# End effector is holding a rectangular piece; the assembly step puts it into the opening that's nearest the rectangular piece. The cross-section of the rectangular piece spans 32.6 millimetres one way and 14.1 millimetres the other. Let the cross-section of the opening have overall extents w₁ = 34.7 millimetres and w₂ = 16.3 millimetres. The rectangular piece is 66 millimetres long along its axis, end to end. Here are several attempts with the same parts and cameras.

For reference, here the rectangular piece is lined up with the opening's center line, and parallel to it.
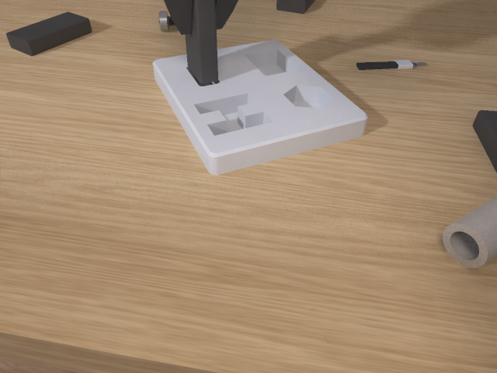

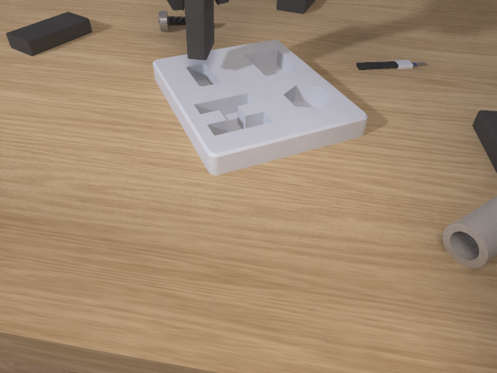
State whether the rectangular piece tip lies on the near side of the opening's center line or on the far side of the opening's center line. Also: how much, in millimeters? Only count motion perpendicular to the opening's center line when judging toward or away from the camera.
Far side, 7.1 mm
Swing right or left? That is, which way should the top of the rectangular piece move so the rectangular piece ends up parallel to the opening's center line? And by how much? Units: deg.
Left, 1°
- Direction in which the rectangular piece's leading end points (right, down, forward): [-0.04, 0.74, 0.67]
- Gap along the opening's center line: 16.5 mm

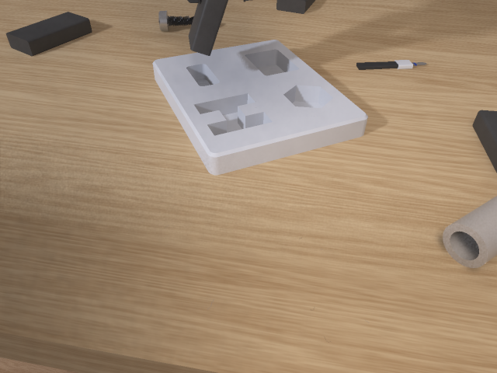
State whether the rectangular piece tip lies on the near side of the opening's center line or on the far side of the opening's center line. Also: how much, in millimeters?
Near side, 3.6 mm
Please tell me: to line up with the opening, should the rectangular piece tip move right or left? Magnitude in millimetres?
Right, 1.4 mm
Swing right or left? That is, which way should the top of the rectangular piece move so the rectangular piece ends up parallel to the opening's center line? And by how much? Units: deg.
Left, 21°
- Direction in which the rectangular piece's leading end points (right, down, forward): [-0.35, 0.78, 0.52]
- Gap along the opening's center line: 24.5 mm

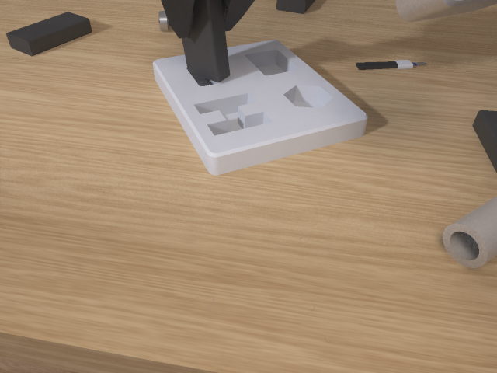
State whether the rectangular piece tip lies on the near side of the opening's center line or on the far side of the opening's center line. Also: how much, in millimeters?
Near side, 1.0 mm
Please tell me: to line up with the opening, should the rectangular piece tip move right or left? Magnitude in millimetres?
Left, 4.6 mm
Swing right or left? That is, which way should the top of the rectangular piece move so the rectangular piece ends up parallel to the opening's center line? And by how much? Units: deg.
Right, 5°
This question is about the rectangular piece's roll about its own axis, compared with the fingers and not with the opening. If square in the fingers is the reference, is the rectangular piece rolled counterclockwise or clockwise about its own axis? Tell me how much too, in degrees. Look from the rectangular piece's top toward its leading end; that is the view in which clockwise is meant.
Counterclockwise, 28°
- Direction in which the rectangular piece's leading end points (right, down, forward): [0.07, 0.72, 0.69]
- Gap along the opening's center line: 1.7 mm

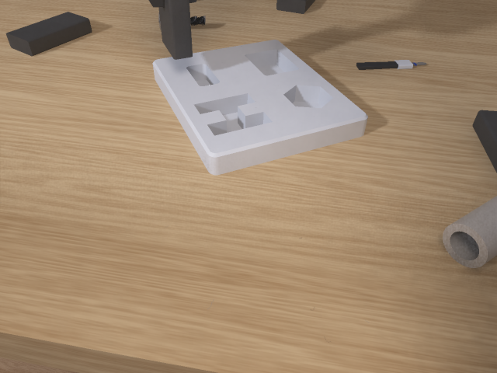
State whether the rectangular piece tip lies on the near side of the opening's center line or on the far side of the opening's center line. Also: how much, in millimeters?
Far side, 6.5 mm
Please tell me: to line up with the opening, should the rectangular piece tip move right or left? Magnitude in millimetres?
Right, 17.3 mm
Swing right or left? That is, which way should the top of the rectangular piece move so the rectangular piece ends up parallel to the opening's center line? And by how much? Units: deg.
Left, 1°
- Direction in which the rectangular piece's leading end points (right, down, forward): [-0.04, 0.72, 0.69]
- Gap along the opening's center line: 18.6 mm

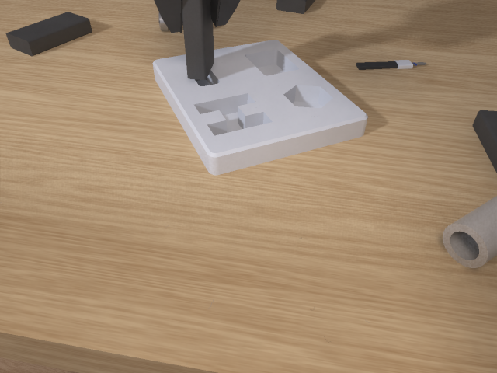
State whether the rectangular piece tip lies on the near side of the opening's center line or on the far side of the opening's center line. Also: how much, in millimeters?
Far side, 2.1 mm
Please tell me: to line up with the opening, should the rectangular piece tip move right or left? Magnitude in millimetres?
Right, 0.7 mm
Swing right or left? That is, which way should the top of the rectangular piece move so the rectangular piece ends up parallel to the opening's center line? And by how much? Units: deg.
0°
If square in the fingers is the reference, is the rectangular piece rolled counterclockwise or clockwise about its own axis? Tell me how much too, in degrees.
Clockwise, 32°
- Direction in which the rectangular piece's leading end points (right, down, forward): [-0.02, 0.75, 0.66]
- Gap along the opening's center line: 3.2 mm

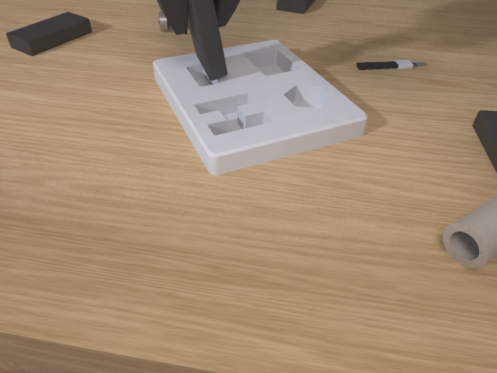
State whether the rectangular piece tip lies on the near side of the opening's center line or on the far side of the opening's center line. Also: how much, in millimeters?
Far side, 1.1 mm
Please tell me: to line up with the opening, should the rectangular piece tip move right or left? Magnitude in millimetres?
Left, 7.2 mm
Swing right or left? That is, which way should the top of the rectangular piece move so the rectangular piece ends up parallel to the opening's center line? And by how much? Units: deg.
Right, 8°
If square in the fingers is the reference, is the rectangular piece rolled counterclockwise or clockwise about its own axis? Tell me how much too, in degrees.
Clockwise, 5°
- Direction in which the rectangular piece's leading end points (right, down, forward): [0.10, 0.51, 0.85]
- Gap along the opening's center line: 7.8 mm

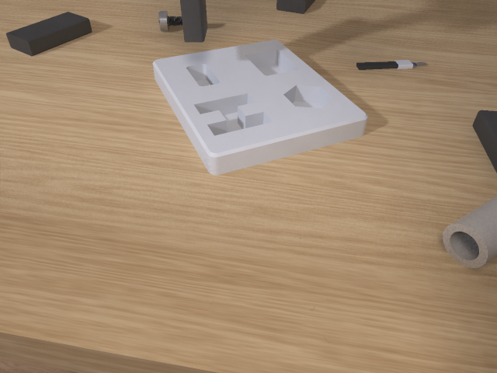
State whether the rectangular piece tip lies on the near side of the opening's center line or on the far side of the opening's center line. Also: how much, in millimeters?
Far side, 11.4 mm
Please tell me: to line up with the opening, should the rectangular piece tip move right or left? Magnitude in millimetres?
Right, 2.7 mm
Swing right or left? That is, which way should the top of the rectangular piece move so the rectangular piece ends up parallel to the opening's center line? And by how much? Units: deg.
Right, 1°
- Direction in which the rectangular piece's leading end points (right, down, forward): [0.01, 0.78, 0.62]
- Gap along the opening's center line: 26.5 mm
